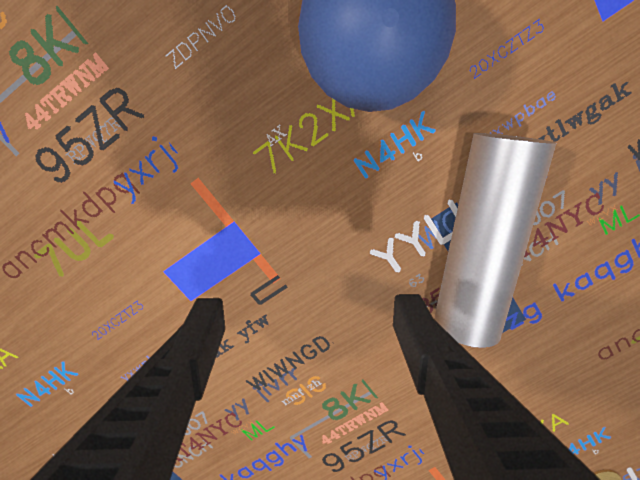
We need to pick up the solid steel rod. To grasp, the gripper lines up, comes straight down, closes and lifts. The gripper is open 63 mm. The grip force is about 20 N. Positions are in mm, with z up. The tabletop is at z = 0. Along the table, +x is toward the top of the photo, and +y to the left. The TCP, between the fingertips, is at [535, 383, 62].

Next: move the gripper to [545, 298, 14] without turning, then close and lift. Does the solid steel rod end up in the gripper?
Yes

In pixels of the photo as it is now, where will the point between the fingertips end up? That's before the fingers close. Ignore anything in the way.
[483, 239]

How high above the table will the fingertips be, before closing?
14 mm

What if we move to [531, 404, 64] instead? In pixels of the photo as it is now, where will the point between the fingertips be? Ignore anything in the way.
[252, 324]

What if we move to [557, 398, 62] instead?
[266, 257]

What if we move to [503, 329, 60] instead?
[442, 375]

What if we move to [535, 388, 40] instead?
[297, 285]

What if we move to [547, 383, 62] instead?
[309, 282]

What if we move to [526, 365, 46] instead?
[353, 311]
